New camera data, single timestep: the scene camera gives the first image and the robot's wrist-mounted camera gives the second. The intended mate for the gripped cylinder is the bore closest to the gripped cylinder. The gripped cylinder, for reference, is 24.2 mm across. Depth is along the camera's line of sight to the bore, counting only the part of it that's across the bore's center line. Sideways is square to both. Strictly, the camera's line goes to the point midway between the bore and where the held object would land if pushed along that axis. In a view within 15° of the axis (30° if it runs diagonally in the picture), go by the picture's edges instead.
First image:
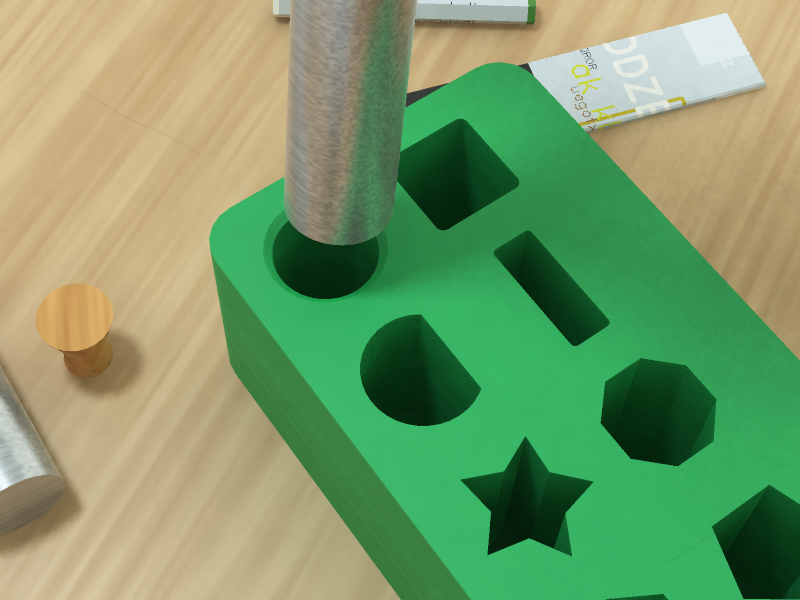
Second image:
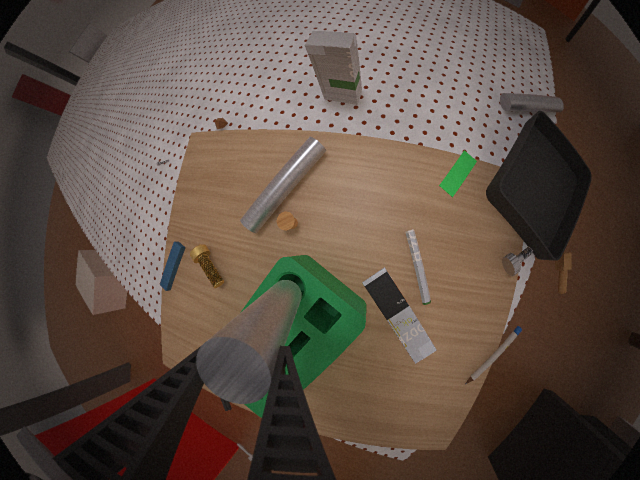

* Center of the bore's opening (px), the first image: (325, 248)
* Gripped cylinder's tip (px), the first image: (338, 204)
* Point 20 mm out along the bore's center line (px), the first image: (323, 200)
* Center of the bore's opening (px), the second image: (289, 288)
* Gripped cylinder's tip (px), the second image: (286, 295)
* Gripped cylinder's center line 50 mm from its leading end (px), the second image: (273, 313)
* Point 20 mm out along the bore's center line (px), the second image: (280, 292)
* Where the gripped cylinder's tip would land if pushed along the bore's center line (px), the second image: (292, 291)
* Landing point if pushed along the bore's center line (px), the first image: (339, 241)
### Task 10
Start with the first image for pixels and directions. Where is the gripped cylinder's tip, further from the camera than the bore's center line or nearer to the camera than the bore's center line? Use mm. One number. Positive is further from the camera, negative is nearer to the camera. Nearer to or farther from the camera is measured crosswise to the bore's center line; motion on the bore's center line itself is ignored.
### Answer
1.6
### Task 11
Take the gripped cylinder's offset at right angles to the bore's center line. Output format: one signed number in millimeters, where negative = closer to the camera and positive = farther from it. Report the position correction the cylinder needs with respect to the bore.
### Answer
-1.6
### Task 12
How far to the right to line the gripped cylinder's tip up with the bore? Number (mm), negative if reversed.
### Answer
-3.3
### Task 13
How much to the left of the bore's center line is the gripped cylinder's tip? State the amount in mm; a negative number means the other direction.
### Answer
-3.3
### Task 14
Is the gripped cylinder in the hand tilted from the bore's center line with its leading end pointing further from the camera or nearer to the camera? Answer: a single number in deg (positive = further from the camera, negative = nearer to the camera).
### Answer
-11.1
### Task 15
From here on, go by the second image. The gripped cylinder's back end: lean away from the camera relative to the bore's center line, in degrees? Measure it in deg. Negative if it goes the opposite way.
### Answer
-10.2
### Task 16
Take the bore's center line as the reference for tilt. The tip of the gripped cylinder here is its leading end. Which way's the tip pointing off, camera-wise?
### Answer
Away from the camera.
